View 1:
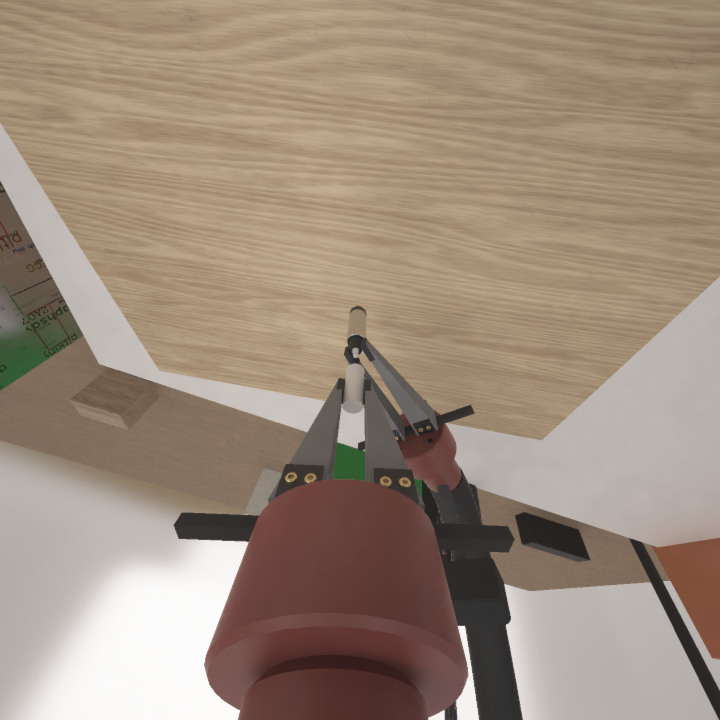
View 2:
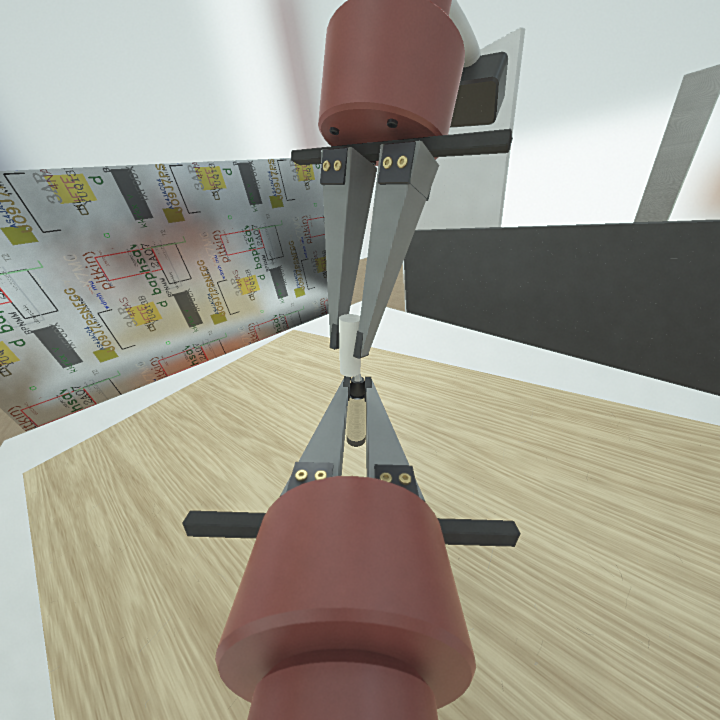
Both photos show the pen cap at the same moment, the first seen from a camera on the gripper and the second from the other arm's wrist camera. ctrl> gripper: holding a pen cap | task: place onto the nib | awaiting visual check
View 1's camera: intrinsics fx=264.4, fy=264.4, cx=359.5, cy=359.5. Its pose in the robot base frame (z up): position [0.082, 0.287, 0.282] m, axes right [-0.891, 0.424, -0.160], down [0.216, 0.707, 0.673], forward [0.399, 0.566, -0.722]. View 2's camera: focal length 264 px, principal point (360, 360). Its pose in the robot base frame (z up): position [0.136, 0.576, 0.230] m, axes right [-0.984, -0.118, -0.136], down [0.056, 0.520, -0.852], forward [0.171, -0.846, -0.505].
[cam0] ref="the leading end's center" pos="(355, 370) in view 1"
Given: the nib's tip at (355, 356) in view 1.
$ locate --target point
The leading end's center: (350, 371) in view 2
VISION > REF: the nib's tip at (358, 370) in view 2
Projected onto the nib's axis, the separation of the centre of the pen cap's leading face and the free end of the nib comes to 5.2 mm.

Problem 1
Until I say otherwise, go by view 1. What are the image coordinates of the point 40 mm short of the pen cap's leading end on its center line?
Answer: (352, 405)
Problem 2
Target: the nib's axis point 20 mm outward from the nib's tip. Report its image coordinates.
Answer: (354, 371)
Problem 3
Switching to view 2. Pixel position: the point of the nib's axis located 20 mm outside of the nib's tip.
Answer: (358, 347)
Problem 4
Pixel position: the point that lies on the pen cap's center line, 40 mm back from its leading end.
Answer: (350, 319)
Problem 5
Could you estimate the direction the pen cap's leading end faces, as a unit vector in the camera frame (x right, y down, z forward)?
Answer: [-0.02, 0.87, 0.50]
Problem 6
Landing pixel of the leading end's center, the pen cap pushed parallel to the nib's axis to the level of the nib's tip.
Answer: (350, 377)
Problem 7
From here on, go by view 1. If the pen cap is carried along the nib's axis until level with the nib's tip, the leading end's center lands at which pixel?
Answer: (355, 366)
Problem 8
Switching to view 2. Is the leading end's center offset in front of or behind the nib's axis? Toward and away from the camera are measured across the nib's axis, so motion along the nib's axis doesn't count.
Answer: in front
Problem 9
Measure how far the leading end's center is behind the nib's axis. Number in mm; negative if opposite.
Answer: -9
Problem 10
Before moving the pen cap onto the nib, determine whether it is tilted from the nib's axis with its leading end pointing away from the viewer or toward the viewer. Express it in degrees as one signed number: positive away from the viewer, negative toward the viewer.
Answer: -1
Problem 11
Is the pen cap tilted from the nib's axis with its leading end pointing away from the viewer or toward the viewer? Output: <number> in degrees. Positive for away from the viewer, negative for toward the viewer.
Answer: -1
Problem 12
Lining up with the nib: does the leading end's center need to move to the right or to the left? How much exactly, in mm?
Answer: right, 6 mm
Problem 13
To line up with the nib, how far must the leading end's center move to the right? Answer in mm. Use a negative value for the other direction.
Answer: 6
